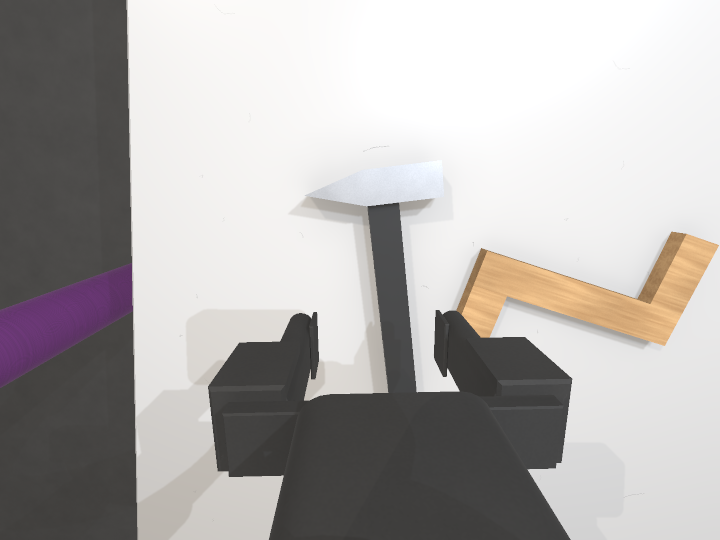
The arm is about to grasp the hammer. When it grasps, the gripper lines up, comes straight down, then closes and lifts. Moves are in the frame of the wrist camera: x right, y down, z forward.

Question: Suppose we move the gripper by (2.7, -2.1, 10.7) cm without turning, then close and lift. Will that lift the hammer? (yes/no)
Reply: yes

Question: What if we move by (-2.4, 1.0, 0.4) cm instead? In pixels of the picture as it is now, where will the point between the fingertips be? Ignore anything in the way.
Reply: (324, 354)

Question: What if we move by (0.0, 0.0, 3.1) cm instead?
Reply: (373, 324)

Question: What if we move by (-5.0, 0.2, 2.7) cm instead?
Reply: (277, 329)

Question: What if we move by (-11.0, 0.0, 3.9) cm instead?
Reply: (174, 322)

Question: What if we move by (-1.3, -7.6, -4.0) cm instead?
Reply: (344, 130)

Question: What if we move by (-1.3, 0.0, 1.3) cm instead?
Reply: (347, 330)

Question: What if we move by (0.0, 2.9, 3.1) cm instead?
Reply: (373, 379)

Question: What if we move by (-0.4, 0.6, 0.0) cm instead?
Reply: (367, 348)
